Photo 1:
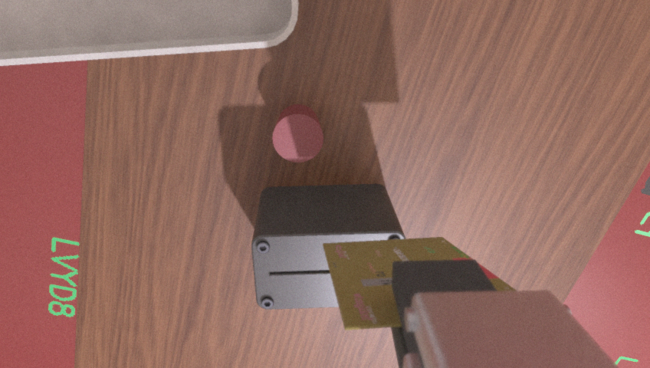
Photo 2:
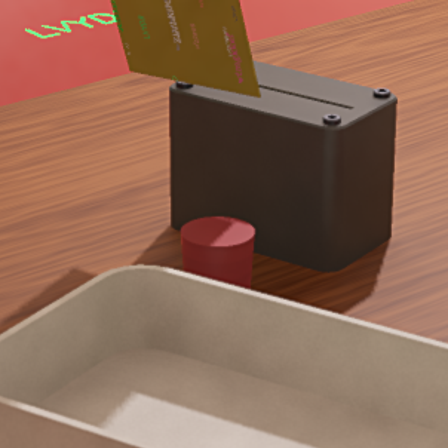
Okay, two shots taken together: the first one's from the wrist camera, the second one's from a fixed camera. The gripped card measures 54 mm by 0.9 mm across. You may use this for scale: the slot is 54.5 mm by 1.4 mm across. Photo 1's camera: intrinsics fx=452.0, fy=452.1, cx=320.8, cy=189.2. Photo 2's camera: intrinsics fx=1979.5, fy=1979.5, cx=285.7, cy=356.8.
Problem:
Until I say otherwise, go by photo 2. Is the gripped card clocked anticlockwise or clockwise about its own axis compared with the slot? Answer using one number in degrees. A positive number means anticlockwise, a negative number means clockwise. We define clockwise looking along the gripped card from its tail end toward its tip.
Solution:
1

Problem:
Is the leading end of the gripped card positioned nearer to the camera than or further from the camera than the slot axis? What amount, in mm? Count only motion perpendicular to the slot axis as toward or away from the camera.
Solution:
Nearer, 1 mm

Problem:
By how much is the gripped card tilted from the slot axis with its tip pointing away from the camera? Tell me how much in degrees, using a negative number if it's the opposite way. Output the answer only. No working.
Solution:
14

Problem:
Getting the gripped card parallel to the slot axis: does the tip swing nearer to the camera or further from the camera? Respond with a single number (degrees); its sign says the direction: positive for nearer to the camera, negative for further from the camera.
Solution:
14

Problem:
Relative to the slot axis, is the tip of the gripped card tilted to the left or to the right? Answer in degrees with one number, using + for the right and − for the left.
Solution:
11

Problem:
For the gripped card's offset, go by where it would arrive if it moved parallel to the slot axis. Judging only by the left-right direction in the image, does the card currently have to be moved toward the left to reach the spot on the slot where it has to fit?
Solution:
No

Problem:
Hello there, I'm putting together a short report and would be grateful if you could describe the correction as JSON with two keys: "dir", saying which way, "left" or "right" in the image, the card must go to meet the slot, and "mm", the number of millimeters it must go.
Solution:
{"dir": "right", "mm": 30}
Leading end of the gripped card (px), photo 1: (382,240)
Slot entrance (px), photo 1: (327,271)
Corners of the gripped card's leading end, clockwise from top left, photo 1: (325,243), (438,236), (438,238), (325,244)
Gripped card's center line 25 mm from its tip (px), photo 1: (395,256)
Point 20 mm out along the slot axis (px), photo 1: (330,299)
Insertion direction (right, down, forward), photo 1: [-0.04, -0.43, 0.90]
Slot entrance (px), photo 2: (283,91)
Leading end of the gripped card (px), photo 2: (194,84)
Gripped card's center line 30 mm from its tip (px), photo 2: (175,8)
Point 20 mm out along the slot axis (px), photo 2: (284,34)
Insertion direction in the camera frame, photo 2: [-0.02, 0.89, 0.46]
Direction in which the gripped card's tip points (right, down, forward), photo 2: [0.18, 0.74, 0.65]
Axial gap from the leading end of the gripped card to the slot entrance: 3 mm
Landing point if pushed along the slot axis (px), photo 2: (194,91)
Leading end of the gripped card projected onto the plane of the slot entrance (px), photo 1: (381,237)
